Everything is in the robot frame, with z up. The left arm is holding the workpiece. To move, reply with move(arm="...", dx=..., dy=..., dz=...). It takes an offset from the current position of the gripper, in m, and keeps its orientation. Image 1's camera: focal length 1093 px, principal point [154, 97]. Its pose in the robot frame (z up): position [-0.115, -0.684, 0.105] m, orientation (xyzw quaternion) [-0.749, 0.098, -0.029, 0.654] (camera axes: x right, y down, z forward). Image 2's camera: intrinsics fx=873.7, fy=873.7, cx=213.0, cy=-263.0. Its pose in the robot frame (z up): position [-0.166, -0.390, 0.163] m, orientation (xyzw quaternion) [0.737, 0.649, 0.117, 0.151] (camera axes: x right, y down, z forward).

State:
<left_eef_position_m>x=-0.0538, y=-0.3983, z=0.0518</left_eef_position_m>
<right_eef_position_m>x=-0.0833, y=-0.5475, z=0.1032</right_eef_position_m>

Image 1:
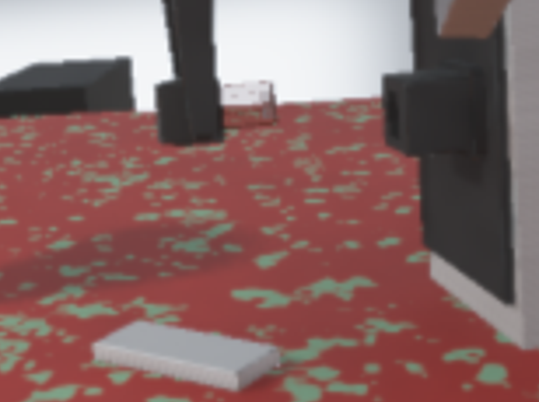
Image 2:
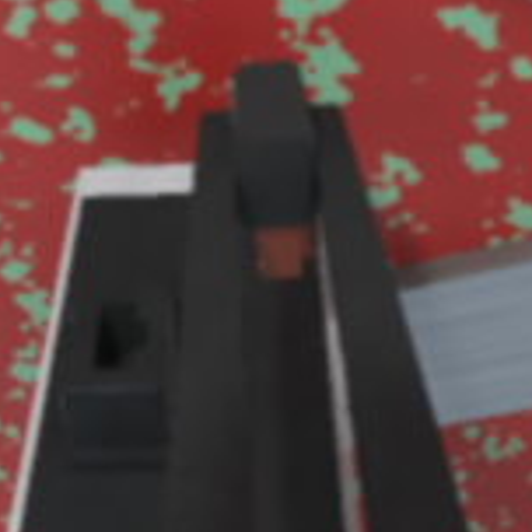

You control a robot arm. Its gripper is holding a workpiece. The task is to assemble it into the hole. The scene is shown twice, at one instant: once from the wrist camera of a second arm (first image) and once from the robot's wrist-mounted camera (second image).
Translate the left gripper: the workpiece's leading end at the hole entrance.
move(arm="left", dx=0.0213, dy=-0.0315, dz=-0.0015)
